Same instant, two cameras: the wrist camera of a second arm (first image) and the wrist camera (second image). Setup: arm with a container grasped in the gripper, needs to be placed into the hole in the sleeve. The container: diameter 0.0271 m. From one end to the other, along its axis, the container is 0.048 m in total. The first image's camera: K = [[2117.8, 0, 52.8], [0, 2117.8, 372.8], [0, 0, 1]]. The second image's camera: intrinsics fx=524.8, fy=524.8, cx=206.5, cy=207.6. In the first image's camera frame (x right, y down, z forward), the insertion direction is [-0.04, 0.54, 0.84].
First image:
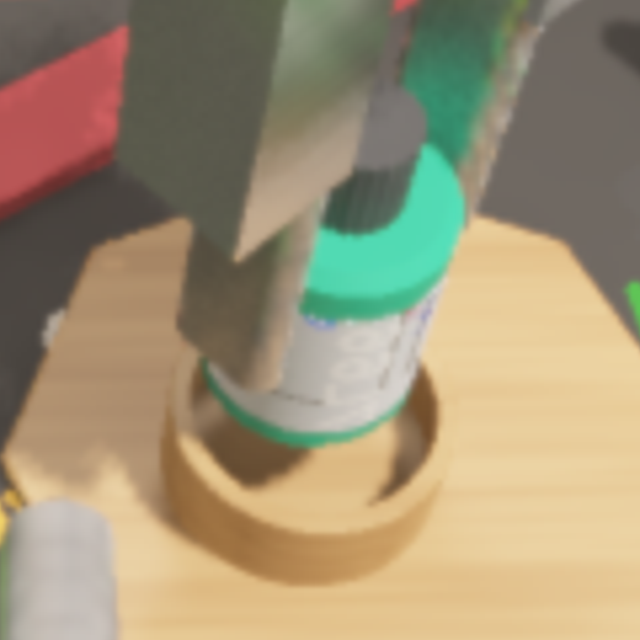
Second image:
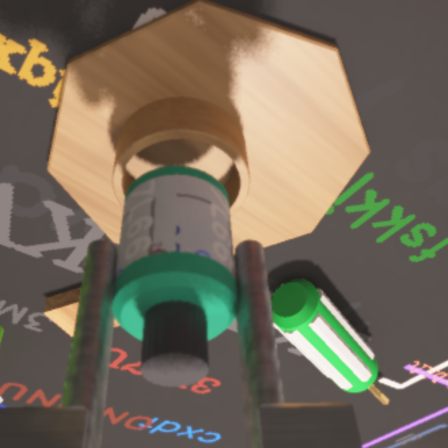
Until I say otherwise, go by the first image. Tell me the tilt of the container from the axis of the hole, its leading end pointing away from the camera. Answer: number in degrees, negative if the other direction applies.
0.0
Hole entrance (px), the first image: (314, 403)
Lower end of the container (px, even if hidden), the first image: (303, 364)
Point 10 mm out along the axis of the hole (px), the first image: (325, 361)
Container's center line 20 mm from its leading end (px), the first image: (326, 273)
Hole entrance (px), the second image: (181, 186)
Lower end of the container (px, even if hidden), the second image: (177, 200)
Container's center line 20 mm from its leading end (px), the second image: (176, 259)
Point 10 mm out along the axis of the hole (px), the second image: (181, 212)
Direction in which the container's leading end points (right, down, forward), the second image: [-0.03, -0.71, 0.71]
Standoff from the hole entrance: 7.9 mm
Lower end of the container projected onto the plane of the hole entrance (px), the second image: (177, 179)
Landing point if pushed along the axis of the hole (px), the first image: (295, 397)
